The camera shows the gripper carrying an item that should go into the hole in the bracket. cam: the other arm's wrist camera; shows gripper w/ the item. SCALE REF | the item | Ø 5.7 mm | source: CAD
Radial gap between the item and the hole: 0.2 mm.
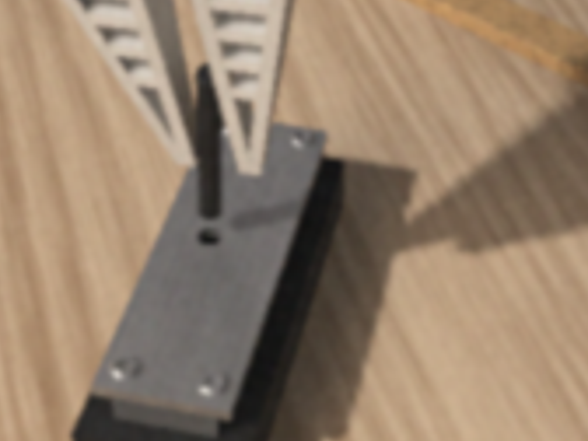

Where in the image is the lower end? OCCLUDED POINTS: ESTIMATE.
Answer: (210, 211)
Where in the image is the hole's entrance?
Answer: (209, 236)
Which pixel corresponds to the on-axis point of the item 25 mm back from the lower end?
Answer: (209, 155)
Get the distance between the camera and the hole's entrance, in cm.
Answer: 34.5 cm
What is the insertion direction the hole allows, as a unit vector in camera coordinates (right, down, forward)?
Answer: [-0.07, 0.75, 0.66]
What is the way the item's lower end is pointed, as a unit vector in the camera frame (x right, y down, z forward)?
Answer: [-0.12, 0.54, 0.83]
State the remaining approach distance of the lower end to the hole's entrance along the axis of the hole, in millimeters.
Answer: 7.4 mm
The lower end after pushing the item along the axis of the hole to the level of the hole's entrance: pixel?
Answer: (210, 234)
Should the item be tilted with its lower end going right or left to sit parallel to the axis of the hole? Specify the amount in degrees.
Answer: 1° right
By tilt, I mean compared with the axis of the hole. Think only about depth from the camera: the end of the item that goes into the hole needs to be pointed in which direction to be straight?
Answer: Toward the camera
